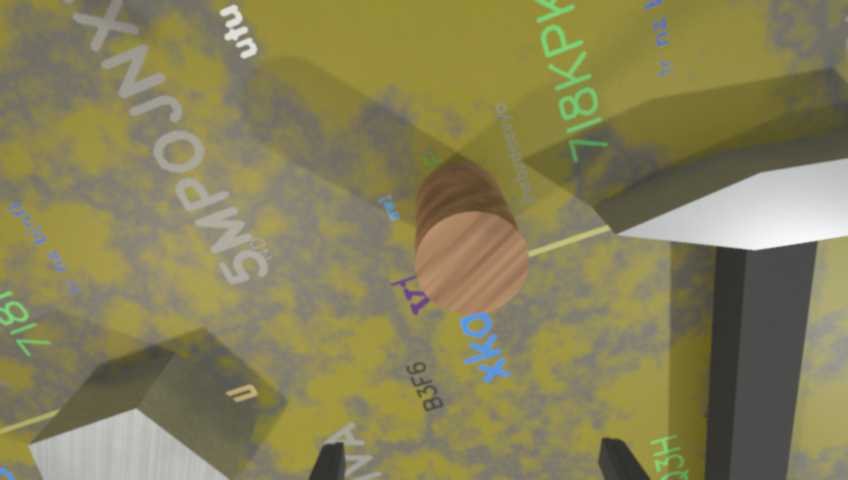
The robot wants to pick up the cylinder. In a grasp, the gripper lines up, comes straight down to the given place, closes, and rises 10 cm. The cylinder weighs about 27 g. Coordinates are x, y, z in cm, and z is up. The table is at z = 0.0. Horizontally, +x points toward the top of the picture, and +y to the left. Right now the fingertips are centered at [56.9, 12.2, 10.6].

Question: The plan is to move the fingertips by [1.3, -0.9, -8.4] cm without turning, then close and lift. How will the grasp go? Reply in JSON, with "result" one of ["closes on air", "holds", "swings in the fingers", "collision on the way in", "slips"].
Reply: {"result": "holds"}
